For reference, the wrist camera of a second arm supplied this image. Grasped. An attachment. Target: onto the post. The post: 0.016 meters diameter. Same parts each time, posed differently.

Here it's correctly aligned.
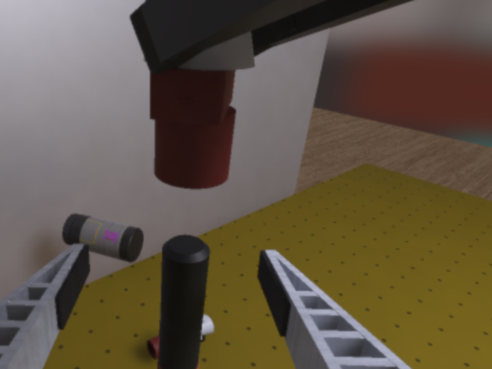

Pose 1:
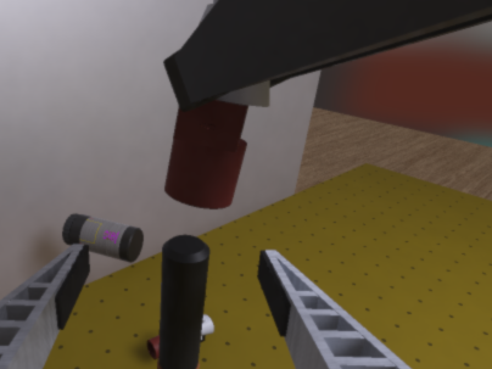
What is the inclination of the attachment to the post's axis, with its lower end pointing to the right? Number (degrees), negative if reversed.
-7.6
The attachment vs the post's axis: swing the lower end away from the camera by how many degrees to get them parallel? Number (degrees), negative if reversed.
5.7
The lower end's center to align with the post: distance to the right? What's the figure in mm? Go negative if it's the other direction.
-2.6
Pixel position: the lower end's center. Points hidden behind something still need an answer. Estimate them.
[197, 195]

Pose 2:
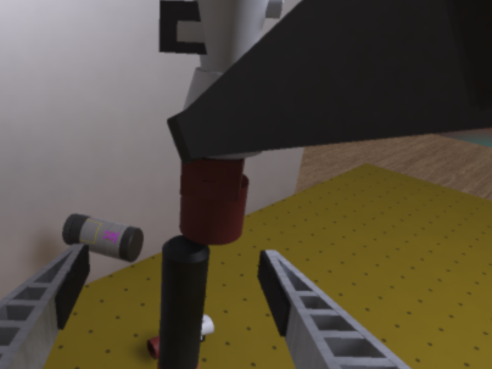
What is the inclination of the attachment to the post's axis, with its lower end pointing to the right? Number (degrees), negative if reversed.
0.5
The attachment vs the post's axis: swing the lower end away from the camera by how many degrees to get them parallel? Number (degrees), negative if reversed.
0.2
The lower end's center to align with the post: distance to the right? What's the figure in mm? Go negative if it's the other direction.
-7.7
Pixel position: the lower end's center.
[210, 229]

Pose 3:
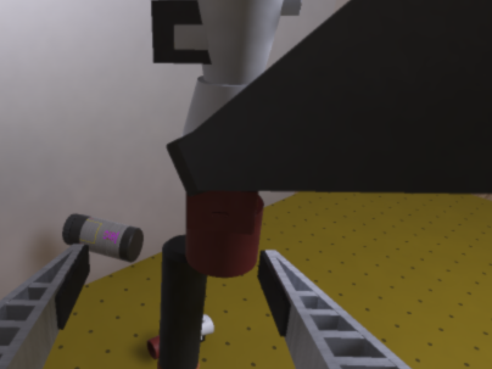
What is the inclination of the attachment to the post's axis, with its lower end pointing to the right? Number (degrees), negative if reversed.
2.8
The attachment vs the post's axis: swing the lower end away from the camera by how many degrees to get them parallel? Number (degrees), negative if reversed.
-2.5
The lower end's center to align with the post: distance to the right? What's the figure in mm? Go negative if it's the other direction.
-11.4
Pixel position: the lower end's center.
[221, 255]

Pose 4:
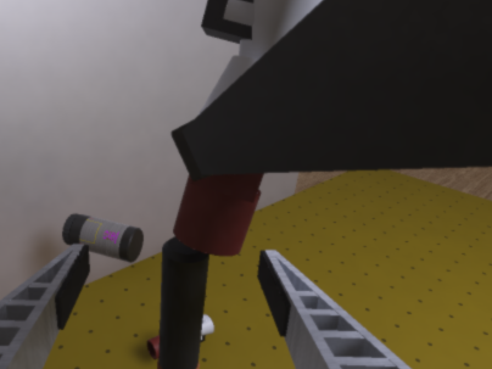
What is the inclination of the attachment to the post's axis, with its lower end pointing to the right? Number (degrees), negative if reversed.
-11.8
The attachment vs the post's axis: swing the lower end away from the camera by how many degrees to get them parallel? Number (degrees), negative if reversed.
10.7
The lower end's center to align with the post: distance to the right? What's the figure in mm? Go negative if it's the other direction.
-6.3
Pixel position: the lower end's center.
[206, 240]

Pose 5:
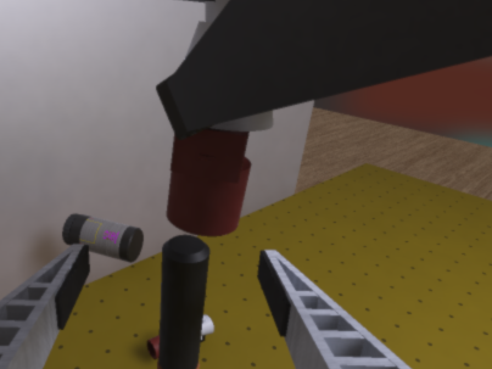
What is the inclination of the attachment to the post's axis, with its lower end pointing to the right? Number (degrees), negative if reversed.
-3.9
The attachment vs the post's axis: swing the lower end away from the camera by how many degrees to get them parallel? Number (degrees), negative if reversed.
1.4
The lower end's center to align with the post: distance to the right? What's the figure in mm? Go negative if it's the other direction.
-4.3
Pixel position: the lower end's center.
[202, 218]

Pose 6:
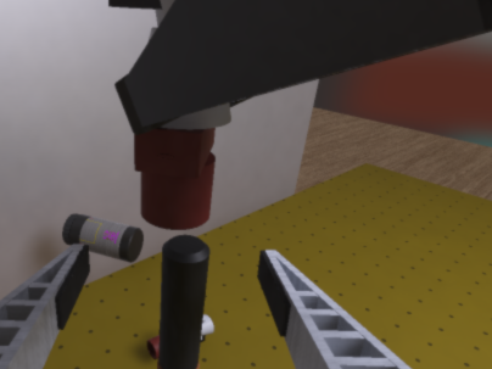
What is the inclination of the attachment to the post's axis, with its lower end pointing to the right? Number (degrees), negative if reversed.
-0.2
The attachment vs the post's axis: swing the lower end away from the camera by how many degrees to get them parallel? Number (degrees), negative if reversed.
0.6
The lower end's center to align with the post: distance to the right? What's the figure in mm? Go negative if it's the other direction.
4.2
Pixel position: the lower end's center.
[175, 213]

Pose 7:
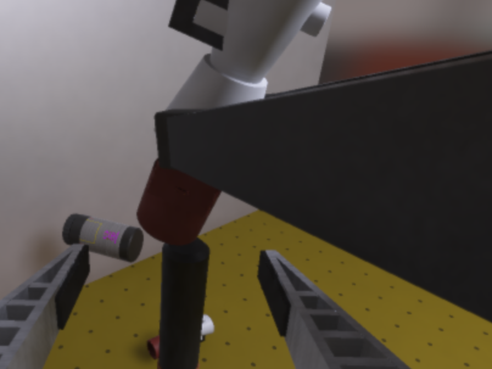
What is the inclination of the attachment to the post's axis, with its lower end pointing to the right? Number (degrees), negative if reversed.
-17.0
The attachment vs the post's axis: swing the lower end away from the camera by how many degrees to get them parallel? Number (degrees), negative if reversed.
-11.8
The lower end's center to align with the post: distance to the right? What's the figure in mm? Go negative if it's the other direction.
6.4
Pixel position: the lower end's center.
[168, 221]
